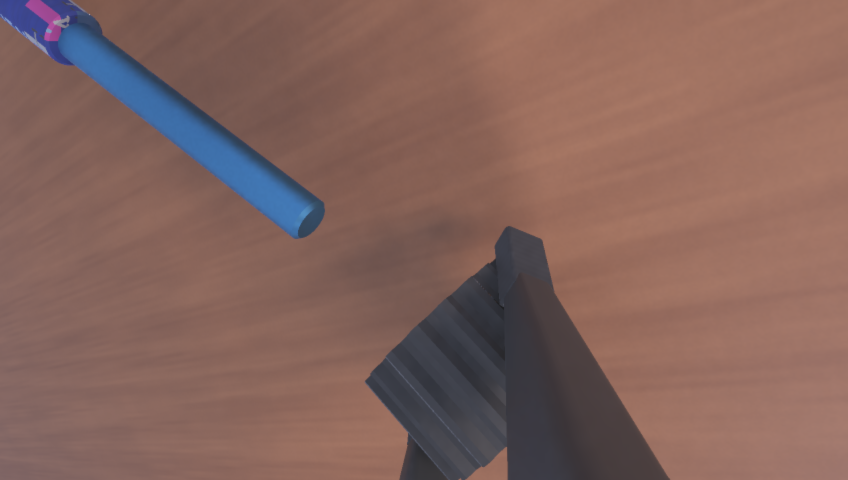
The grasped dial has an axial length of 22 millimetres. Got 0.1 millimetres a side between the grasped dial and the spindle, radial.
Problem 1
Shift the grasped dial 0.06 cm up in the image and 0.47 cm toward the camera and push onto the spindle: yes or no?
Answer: No. Tilt the grasped dial's tail end 10 deg up in the image and 3 deg toward the camera, pivoting on its leading end. Then make that move, and slide it straight on.
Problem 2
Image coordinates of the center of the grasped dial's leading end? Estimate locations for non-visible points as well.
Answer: (432, 320)
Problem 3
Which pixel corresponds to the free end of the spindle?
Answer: (311, 222)
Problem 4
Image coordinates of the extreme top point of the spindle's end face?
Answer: (323, 207)
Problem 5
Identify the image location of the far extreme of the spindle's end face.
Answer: (317, 227)
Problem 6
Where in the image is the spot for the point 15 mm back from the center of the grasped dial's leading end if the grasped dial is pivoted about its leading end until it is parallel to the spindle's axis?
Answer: (498, 371)
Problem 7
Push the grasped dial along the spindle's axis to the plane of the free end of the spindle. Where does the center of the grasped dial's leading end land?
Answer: (317, 230)
